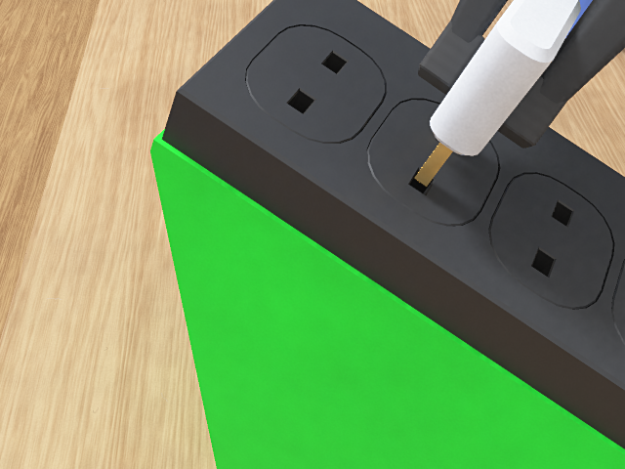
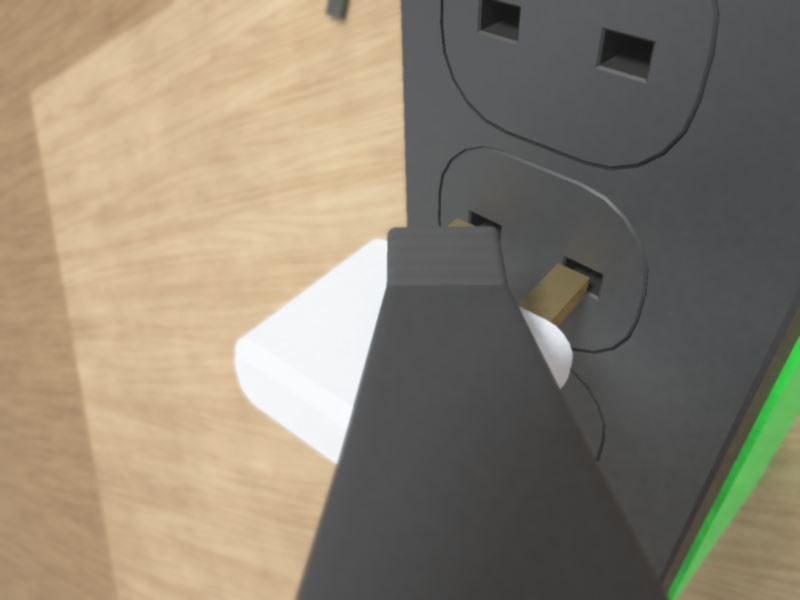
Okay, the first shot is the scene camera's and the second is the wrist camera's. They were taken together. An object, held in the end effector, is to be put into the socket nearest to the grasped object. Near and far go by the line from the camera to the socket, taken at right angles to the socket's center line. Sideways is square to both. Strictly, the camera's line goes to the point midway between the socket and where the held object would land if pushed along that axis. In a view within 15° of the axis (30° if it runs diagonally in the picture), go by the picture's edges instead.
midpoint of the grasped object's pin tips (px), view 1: [436, 158]
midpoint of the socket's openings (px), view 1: [435, 158]
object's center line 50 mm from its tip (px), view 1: [539, 18]
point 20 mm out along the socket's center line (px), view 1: [470, 112]
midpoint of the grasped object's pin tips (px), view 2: [520, 253]
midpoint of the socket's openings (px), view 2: [530, 252]
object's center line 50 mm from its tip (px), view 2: [341, 424]
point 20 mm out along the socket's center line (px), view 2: [461, 305]
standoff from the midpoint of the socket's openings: 1.4 mm
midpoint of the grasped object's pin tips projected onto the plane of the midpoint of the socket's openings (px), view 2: [524, 249]
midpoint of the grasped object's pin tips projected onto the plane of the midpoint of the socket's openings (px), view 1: [434, 161]
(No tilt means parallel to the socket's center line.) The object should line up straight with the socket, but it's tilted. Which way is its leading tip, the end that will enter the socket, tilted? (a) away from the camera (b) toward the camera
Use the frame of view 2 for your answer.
a
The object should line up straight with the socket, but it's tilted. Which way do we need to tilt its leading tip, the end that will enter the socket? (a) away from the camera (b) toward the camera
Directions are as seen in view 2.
b
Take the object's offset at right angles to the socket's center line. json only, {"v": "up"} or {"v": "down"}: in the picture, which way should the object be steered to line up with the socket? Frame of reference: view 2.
{"v": "down"}
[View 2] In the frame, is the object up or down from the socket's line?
It's up from the line in the frame.
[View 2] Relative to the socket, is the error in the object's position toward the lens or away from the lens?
Away from the lens
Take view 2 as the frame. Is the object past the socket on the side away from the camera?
Yes
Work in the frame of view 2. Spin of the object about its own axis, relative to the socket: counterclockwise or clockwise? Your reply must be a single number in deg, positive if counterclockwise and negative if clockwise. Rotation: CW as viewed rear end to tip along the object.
-2.2
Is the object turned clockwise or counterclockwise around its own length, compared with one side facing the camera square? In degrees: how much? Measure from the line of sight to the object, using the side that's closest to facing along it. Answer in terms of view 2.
counterclockwise, 28.5°
